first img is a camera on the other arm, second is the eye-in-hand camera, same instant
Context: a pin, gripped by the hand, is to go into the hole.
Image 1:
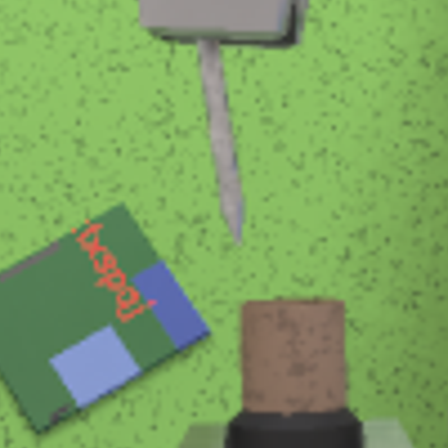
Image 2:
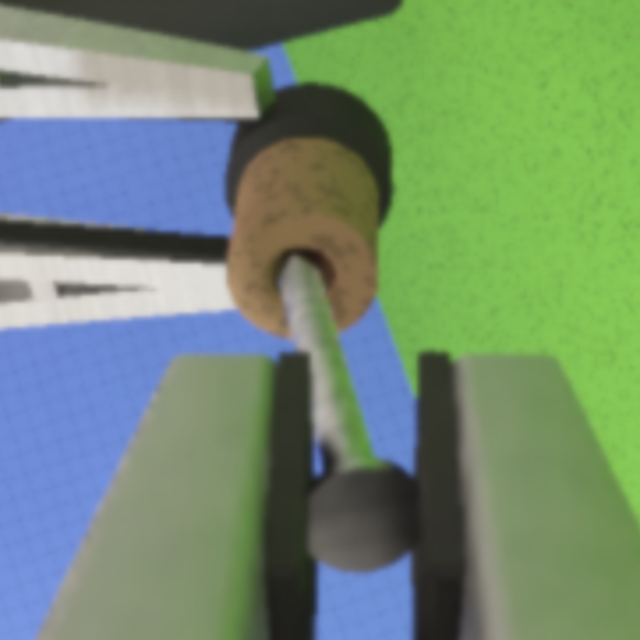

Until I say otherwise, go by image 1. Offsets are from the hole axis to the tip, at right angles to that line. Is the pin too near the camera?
No
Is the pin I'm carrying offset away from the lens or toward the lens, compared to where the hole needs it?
It's offset away from the lens.
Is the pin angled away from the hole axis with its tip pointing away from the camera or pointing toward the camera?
toward
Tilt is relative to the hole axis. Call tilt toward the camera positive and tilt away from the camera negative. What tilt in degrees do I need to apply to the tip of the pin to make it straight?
-10°
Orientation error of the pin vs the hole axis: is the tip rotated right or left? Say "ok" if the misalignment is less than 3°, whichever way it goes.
right
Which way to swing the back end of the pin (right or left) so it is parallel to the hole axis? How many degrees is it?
8° right
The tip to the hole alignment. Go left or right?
right
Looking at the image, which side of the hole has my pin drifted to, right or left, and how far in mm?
Left, 6.6 mm
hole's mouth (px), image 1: (292, 302)
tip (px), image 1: (238, 246)
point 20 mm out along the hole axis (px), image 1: (289, 145)
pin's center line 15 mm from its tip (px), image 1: (220, 132)
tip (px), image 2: (294, 257)
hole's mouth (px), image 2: (302, 278)
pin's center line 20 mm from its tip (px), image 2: (326, 378)
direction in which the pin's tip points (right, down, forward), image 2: [-0.15, -0.51, 0.85]
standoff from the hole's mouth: 7.2 mm
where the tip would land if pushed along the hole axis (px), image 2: (298, 210)
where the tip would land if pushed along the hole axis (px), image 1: (239, 302)
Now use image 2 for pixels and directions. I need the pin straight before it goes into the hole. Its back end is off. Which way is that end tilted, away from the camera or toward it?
Toward the camera.
